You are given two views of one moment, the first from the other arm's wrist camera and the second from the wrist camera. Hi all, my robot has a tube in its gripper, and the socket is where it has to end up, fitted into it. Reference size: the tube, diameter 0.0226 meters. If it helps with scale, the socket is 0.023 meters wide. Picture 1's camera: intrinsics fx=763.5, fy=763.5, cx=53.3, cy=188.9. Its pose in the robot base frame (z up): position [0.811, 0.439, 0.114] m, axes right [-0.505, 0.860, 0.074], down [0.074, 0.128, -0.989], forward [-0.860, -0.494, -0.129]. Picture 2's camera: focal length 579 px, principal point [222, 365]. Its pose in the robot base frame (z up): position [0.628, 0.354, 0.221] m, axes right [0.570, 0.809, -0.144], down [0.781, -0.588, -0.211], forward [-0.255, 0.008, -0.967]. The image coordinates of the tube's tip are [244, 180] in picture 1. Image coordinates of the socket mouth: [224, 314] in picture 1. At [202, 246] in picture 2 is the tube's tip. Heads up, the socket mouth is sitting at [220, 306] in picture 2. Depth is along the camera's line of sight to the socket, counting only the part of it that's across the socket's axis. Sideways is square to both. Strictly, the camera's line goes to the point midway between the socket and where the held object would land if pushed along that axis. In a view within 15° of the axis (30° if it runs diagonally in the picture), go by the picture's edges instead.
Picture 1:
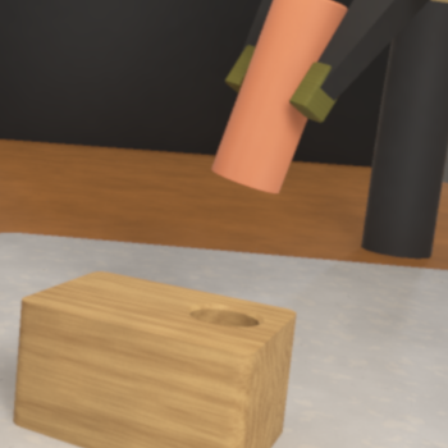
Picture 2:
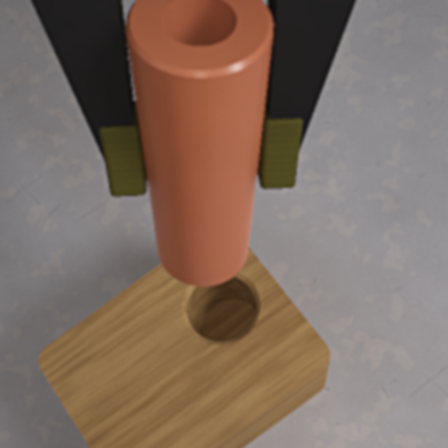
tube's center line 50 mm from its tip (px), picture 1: [300, 31]
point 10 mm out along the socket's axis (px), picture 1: [227, 285]
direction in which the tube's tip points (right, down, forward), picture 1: [-0.30, 0.93, 0.20]
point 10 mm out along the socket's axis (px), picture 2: [216, 296]
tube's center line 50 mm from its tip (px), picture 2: [200, 76]
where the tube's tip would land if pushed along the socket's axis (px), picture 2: [227, 304]
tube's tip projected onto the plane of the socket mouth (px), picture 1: [230, 316]
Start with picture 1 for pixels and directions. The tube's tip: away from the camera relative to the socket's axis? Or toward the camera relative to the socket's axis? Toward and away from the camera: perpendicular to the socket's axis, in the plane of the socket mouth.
toward
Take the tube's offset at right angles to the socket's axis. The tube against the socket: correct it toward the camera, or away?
away
